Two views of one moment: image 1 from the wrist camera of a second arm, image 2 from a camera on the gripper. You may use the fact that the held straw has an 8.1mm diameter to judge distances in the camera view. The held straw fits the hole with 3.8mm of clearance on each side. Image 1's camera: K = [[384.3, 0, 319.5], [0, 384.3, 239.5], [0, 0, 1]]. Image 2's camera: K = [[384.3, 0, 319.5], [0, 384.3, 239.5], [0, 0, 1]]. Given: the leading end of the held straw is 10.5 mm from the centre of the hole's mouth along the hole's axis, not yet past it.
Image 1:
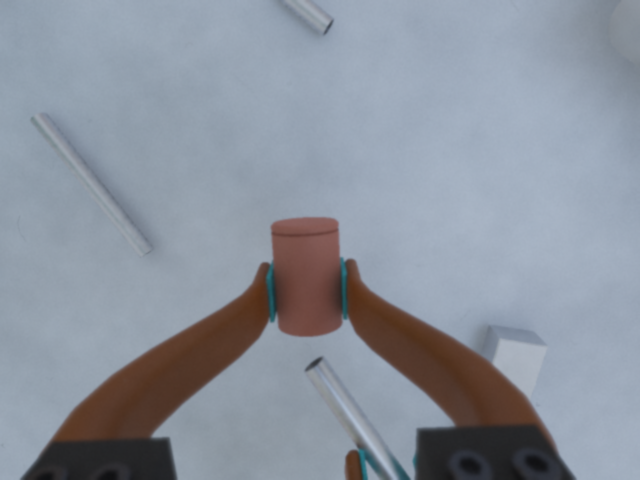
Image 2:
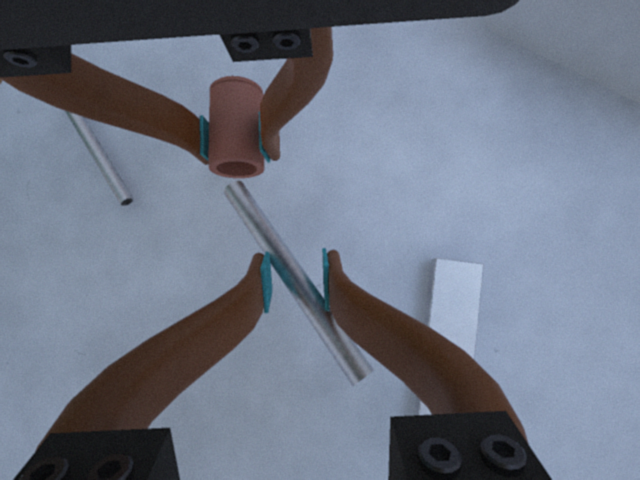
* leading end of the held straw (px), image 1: (314, 363)
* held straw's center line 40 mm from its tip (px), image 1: (386, 467)

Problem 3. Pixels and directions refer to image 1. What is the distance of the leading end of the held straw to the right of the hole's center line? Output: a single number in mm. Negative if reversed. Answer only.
0.5

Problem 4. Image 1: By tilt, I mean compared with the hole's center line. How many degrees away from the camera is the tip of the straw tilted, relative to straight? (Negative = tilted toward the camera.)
12°
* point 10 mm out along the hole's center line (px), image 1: (311, 350)
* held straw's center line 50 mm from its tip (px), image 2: (308, 298)
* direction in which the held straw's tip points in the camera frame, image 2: [-0.56, -0.76, 0.33]
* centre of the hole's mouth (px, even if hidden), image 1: (310, 322)
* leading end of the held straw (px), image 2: (233, 188)
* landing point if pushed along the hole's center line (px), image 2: (233, 161)

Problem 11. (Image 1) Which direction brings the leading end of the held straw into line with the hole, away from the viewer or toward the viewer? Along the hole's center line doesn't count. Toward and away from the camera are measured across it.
away

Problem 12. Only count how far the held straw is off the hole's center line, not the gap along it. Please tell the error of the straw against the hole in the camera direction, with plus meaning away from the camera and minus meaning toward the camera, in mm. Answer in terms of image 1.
-7.7 mm

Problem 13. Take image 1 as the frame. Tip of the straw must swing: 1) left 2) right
2

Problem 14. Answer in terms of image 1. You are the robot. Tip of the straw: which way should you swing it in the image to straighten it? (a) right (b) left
a
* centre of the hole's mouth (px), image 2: (236, 169)
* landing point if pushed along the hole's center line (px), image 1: (312, 332)
